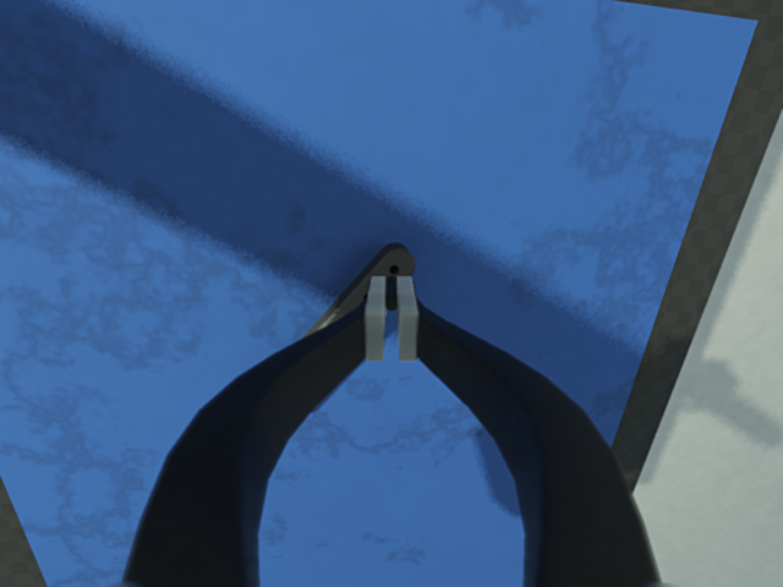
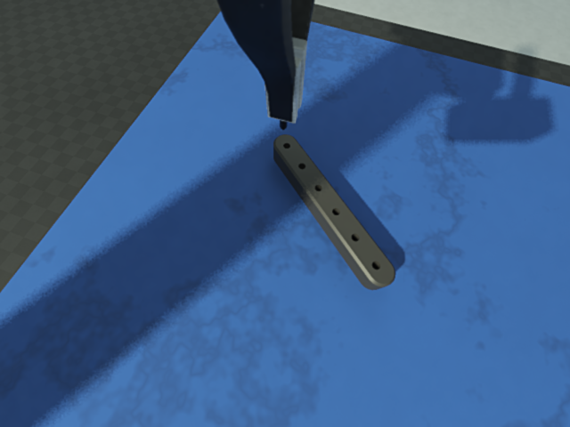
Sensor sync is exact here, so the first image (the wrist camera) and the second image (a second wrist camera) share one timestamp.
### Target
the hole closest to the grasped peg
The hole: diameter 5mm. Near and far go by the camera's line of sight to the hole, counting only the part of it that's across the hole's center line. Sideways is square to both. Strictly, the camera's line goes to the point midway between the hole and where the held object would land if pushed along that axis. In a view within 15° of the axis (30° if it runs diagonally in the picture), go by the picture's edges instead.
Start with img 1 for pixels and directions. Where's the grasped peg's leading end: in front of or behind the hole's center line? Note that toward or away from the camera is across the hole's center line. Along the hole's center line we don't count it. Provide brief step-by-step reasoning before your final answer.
Img 1: leading end at [391, 278], hole at [394, 269]
Img 2: leading end at [283, 128], hole at [286, 145]
Let g be the gap along the axis, d the offset away from img 1's camera, and s the offset to the right in img 1
s ≈ -2.8 mm
In img 1 it looks 2.9 mm out along the axis: 0.31 g + 0.95 d + 0.02 s = 2.9
In img 2 it looks 9.9 mm out along the axis: 0.63 g + 0.14 d + 0.77 s = 9.9
Solving: g = 19.9 mm, d = -3.4 mm
Answer: In front
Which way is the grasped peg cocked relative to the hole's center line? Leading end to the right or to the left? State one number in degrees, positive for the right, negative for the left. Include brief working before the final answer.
Leading end at [391, 278]
30 mm back along its center line: [391, 304]
If it were straight, that would be at [402, 304]
The difference has a component of 9.6 px to the left
At about 2.82 px/mm, that's 9.6 / 2.82 = 3.4 mm
Its tail end leans asin(3.4 / 30) = 7° that way, so its leading end points to the right
Answer: 7
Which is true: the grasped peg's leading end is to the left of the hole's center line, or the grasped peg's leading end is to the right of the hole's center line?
Left
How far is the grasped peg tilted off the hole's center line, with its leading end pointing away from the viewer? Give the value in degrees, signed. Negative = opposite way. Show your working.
Leading end at [391, 278]
30 mm back along its center line: [391, 304]
If it were straight, that would be at [402, 304]
The difference has a component of 4.2 px toward the viewer
At about 2.59 px/mm, that's 4.2 / 2.59 = 1.6 mm
Its tail end leans asin(1.6 / 30) = 3° that way, so its leading end points away from the viewer
Answer: 3
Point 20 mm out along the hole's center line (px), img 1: [400, 282]
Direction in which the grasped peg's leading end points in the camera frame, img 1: [0.00, -0.34, 0.94]
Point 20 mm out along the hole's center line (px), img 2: [288, 125]
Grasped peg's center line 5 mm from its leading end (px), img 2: [283, 123]
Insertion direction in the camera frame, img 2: [-0.04, 0.40, 0.91]
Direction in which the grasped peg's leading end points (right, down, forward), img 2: [0.00, 0.29, 0.96]
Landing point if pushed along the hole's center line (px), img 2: [282, 149]
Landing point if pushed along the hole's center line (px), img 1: [386, 266]
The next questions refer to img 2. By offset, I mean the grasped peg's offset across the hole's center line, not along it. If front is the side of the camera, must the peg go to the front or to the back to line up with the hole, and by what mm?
To the back, 3.3 mm.
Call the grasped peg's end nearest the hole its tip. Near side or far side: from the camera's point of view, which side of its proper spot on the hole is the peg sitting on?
Near side
